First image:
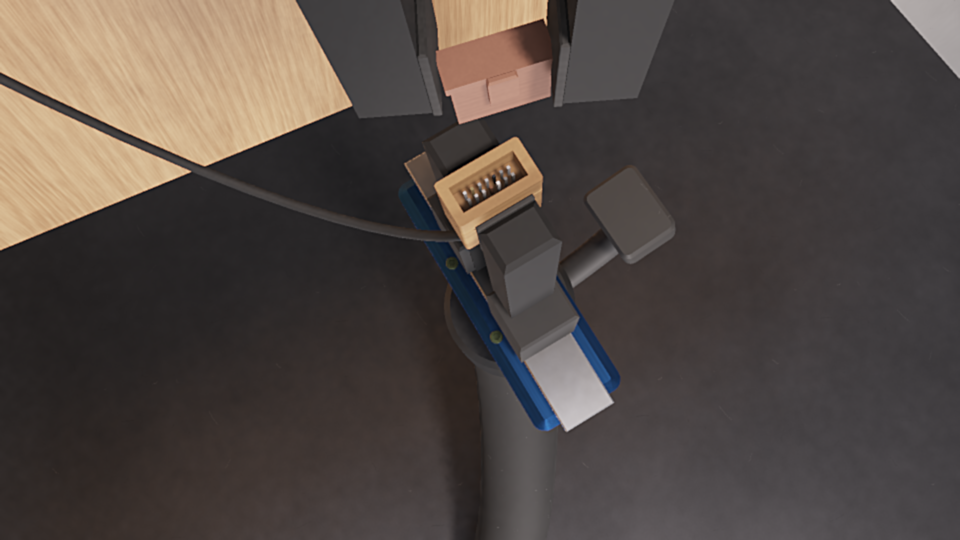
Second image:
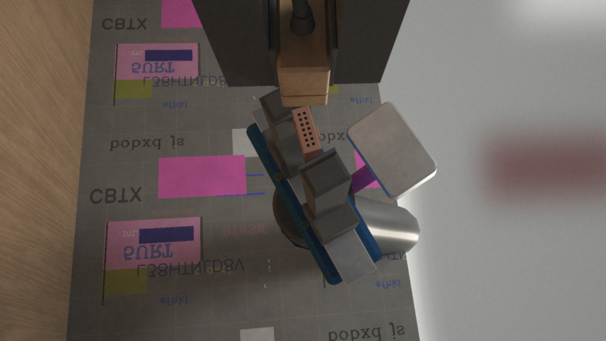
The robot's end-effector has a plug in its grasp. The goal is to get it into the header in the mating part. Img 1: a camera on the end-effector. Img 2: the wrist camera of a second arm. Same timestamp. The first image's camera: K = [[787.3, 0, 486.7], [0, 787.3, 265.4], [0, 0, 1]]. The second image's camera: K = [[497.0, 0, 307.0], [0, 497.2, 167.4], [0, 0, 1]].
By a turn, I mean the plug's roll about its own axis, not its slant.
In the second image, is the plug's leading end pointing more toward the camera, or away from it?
toward
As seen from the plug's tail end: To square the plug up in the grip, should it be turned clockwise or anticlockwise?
clockwise
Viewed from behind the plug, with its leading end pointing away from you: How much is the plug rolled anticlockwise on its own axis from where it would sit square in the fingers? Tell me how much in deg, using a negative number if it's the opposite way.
+13
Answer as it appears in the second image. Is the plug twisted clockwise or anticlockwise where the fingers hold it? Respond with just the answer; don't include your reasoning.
clockwise
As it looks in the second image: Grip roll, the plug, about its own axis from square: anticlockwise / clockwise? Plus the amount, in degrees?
clockwise, 13 deg
